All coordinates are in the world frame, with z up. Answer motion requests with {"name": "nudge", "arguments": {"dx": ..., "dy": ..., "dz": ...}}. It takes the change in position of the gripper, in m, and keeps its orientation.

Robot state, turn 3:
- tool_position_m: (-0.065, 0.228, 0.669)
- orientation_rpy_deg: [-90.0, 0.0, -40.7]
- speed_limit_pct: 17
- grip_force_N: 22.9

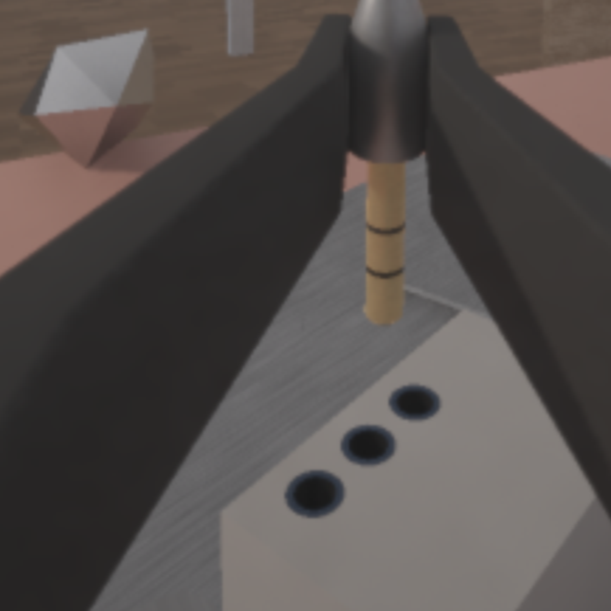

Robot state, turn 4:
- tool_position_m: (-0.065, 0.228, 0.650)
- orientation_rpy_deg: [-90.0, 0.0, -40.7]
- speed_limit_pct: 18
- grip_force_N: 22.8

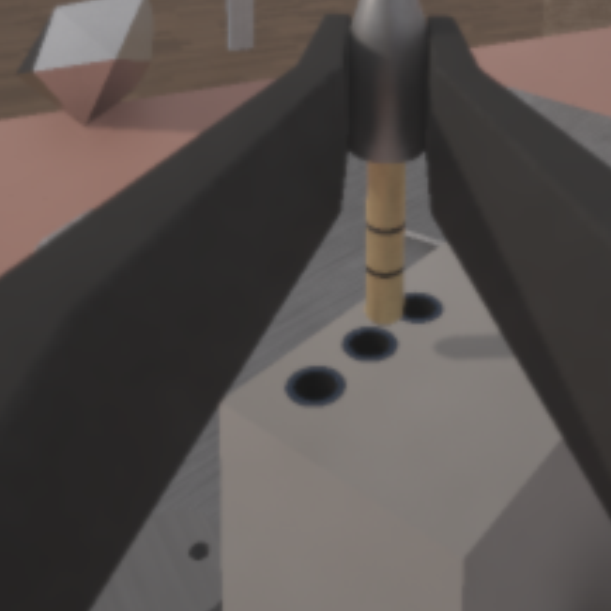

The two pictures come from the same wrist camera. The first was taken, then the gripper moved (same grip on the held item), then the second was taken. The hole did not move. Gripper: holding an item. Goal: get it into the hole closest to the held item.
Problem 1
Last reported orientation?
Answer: [-90.0, 0.0, -40.7]

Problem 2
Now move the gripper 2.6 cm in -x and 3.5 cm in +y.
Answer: {"name": "nudge", "arguments": {"dx": -0.026, "dy": 0.035, "dz": 0.000}}

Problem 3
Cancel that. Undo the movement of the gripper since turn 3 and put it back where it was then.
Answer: {"name": "nudge", "arguments": {"dx": 0.000, "dy": 0.000, "dz": 0.019}}

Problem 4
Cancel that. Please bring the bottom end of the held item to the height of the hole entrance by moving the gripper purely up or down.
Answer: {"name": "nudge", "arguments": {"dx": 0.000, "dy": 0.000, "dz": -0.006}}
